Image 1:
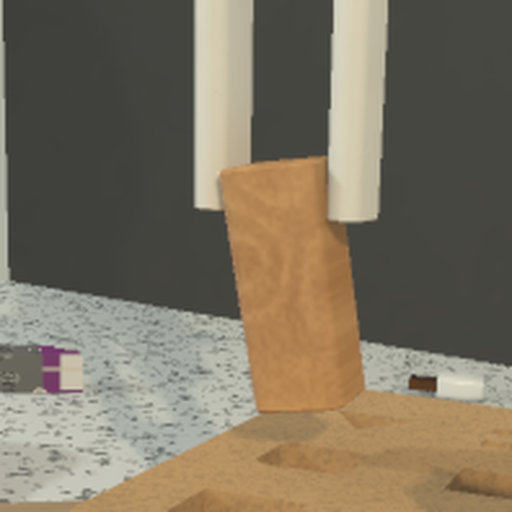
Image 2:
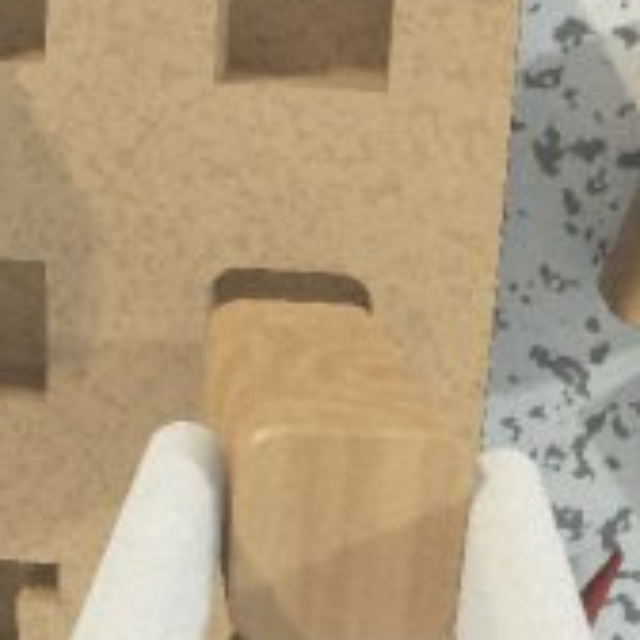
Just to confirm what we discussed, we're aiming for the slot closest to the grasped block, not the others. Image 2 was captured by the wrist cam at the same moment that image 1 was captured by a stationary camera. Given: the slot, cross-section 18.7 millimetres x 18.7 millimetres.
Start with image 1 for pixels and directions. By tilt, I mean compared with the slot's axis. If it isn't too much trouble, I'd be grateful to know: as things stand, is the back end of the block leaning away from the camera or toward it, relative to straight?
Toward
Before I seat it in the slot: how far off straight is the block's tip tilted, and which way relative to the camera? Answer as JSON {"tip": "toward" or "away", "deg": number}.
{"tip": "away", "deg": 2}
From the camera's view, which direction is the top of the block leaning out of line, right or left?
Left
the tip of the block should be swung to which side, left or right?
left
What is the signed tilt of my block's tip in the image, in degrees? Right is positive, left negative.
11°
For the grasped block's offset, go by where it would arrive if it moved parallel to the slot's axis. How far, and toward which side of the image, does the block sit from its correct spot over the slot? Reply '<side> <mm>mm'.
left 1.0mm
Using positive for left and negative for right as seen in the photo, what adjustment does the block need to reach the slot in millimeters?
-1.0 mm
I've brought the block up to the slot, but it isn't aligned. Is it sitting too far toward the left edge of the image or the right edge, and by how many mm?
The left edge, 1.0 mm
